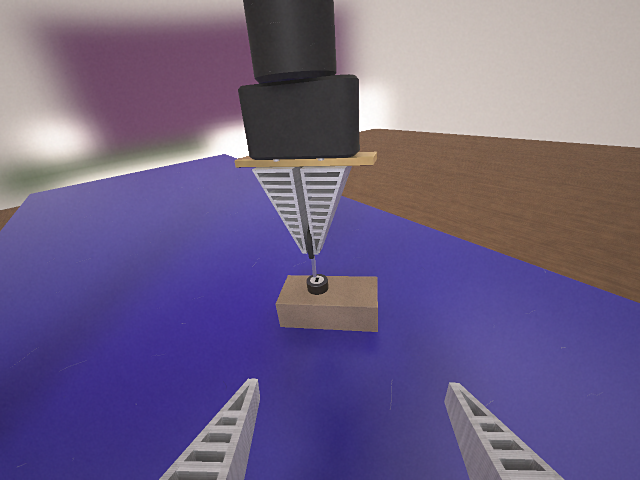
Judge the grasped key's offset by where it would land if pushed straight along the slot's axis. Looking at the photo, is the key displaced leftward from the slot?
Yes
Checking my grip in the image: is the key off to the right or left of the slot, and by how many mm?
Left, 1.5 mm
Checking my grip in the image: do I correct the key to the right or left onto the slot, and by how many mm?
Right, 1.5 mm
